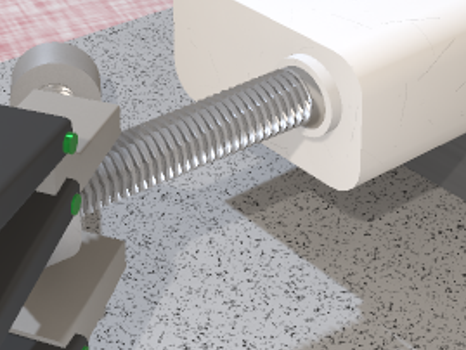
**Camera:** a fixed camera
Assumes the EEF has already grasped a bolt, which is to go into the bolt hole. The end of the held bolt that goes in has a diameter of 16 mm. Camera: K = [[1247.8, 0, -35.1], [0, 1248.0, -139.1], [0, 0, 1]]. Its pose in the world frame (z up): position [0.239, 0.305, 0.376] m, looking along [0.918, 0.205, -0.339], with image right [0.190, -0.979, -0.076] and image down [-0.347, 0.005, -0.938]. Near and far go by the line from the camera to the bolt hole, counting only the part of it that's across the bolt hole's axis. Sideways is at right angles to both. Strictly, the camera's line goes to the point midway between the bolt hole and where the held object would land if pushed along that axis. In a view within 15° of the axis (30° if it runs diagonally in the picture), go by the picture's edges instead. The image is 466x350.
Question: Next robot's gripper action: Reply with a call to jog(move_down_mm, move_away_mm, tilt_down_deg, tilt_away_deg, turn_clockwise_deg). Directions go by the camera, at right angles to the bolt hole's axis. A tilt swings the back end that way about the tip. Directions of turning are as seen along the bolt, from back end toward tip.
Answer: jog(1.2, -1.3, 1, -4, 0)
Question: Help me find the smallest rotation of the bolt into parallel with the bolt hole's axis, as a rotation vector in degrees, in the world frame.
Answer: [1, 1, 3]
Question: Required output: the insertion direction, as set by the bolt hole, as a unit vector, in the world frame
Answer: [0.66, -0.75, 0.00]
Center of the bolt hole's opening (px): x=300, y=97
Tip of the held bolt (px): x=294, y=95
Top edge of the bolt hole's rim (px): x=285, y=66
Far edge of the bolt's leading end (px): x=280, y=101
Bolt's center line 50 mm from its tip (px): x=138, y=158
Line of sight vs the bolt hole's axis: 52 degrees
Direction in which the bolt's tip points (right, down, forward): [0.89, -0.24, 0.40]
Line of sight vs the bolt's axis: 56 degrees
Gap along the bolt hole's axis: 0.6 mm
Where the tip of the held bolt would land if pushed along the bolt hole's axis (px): x=296, y=94
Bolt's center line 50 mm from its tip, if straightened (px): x=145, y=159
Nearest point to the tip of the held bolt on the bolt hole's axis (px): x=299, y=98
